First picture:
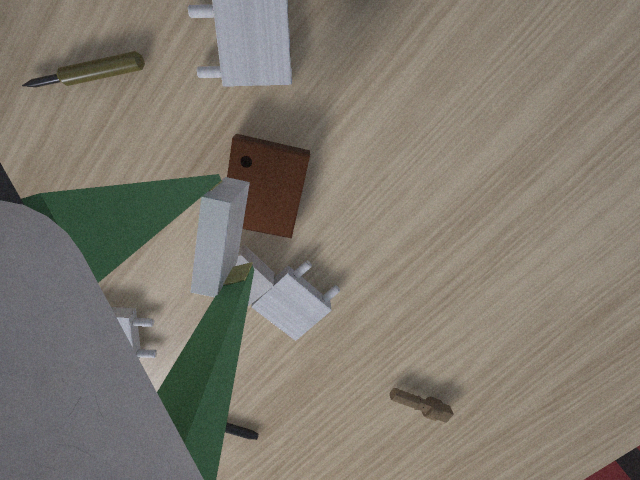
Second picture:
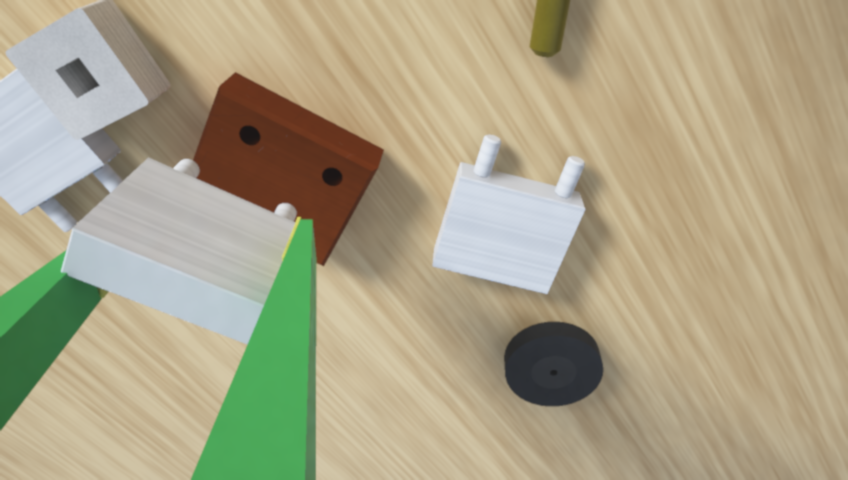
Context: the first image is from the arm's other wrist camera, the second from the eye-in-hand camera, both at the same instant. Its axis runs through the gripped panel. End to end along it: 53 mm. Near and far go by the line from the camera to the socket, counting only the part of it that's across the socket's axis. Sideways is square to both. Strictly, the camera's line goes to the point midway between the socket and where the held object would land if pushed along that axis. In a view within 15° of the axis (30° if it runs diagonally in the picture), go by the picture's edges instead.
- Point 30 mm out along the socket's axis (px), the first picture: [234, 200]
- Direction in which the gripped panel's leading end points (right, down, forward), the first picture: [0.01, -0.35, 0.94]
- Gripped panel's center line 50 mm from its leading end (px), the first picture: [211, 247]
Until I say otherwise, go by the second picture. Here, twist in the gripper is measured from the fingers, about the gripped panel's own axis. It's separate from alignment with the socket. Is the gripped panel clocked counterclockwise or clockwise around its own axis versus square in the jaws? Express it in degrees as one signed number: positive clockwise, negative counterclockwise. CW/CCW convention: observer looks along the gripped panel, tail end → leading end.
27.8
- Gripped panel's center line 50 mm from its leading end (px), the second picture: [177, 286]
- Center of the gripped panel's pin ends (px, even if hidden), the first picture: [237, 213]
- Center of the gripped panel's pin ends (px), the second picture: [238, 190]
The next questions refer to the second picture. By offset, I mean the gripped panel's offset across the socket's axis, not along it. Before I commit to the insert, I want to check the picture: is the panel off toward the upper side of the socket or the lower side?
It's off toward the upper side in the picture.
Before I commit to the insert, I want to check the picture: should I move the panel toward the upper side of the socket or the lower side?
Move it toward the lower side in the picture.
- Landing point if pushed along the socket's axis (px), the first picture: [244, 198]
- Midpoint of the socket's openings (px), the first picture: [242, 185]
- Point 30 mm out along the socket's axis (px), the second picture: [264, 199]
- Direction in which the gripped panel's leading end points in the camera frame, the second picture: [0.00, -0.49, 0.87]
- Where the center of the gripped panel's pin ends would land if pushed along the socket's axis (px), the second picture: [267, 151]
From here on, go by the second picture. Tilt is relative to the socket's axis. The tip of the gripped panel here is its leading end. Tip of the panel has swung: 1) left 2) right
1
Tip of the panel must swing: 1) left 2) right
2
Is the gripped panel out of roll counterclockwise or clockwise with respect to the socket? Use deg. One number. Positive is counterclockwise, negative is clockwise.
0.6
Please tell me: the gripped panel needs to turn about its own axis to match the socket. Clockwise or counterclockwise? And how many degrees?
Clockwise, 0.6°
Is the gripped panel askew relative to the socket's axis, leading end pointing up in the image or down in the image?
Down
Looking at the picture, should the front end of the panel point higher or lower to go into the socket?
higher
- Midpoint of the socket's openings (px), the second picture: [291, 156]
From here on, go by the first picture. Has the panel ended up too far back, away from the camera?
Yes
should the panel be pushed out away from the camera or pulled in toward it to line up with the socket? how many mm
pulled in toward the camera, 6.9 mm
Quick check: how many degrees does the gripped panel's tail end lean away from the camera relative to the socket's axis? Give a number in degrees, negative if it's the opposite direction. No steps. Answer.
-1.1
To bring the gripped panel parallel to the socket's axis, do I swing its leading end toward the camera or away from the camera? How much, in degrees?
Toward, 1.1°
